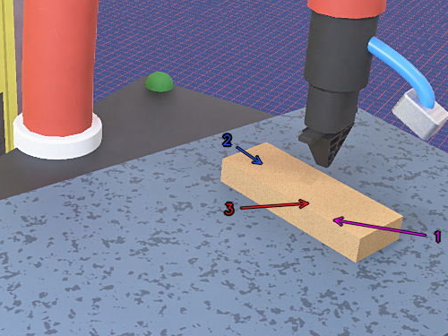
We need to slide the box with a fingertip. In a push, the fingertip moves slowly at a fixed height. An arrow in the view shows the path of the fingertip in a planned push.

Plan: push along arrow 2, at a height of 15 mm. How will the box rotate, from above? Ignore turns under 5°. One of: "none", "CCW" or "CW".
none
